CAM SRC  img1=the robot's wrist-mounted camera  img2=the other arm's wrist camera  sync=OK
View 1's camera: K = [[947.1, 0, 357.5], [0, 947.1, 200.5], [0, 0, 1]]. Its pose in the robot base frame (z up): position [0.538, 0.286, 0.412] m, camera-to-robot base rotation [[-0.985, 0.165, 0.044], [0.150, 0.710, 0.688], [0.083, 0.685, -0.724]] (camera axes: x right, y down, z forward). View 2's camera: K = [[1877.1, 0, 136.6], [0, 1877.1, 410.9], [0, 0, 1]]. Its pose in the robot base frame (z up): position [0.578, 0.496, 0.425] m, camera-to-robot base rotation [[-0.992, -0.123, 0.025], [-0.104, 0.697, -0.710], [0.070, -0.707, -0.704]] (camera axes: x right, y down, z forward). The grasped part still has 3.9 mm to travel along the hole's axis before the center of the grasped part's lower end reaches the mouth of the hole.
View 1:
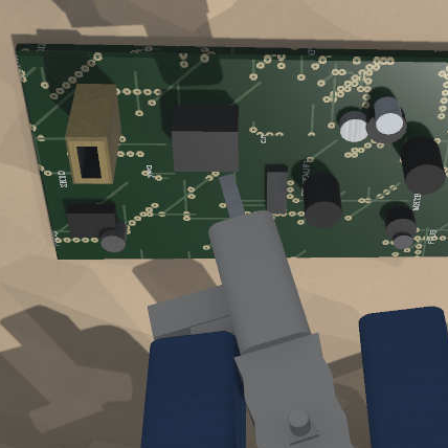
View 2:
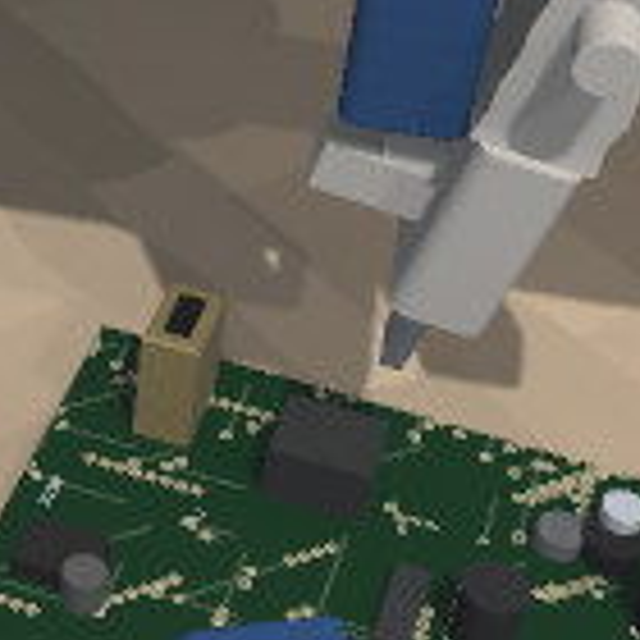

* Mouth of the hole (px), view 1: [89, 162]
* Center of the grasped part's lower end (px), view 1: [228, 186]
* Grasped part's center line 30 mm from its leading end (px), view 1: [282, 368]
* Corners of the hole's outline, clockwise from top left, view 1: [76, 146], [97, 146], [101, 178], [81, 178]
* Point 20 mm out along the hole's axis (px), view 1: [69, 269]
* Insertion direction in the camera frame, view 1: [-0.08, -0.68, 0.72]
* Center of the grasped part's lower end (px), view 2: [392, 347]
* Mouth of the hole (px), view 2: [185, 315]
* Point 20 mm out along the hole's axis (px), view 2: [206, 138]
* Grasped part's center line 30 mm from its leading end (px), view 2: [534, 108]
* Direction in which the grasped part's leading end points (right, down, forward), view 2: [-0.25, 0.57, 0.78]
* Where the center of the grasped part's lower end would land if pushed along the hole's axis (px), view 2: [385, 379]
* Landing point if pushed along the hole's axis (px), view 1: [229, 168]

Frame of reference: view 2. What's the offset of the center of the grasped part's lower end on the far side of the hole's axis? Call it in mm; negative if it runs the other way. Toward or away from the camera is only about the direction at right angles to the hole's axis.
-4.0

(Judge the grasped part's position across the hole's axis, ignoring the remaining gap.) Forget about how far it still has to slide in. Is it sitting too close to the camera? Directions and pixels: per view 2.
Yes

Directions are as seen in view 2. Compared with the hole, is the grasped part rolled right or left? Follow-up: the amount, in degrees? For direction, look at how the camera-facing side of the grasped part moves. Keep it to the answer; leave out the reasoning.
Right, 9.5 deg

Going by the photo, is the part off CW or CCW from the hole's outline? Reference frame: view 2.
It's off 9.5° CCW.

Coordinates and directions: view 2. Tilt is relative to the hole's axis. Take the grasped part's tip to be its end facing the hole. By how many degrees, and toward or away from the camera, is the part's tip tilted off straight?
6.8 degrees, away from the camera.

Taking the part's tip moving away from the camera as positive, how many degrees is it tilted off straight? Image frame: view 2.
6.8°

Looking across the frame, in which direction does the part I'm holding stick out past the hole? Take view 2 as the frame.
To the right.

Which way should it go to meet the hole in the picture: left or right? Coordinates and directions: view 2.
Left

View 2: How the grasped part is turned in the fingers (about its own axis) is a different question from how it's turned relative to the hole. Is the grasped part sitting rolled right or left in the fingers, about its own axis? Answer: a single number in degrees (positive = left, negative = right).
0.7

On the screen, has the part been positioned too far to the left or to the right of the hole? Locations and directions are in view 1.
It has been positioned too far to the right.

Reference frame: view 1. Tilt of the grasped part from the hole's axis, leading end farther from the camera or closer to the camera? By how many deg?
Closer, 2.9 deg

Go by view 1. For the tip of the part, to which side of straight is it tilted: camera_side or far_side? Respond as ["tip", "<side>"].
["tip", "camera_side"]
